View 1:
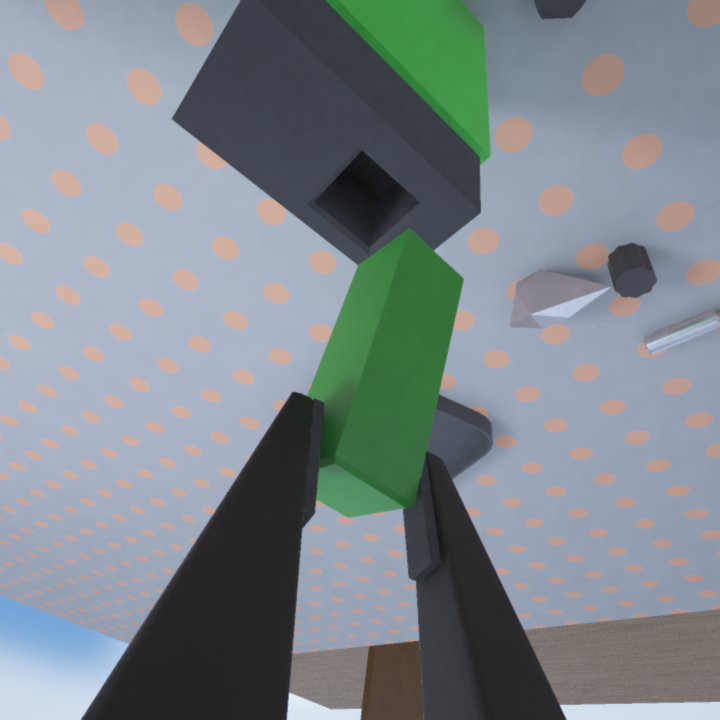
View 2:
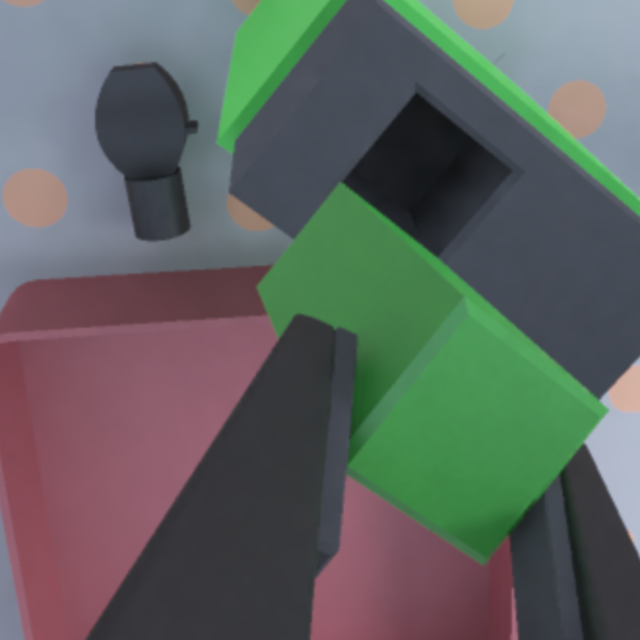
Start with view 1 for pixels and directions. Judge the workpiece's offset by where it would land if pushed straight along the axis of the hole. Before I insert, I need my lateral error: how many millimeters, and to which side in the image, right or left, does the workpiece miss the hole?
13.5 mm, right
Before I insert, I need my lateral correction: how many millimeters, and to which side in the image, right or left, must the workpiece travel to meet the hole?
13.5 mm, left
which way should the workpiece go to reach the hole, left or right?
left
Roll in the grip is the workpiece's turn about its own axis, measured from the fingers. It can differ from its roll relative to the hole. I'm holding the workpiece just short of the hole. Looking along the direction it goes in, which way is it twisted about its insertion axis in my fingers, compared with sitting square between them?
Clockwise
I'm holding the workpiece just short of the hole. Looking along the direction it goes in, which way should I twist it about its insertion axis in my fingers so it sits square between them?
Counterclockwise
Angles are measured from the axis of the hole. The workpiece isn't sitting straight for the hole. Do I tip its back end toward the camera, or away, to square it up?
Toward
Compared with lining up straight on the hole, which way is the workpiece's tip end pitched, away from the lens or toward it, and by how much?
Toward the lens, 7°
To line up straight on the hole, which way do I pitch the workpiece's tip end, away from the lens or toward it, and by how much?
Away from the lens, 7°
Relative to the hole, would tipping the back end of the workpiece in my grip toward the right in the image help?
Yes
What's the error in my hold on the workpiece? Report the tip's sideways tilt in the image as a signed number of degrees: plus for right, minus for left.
6°
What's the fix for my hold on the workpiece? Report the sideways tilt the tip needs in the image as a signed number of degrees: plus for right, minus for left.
-6°
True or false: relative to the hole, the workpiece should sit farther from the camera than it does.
True
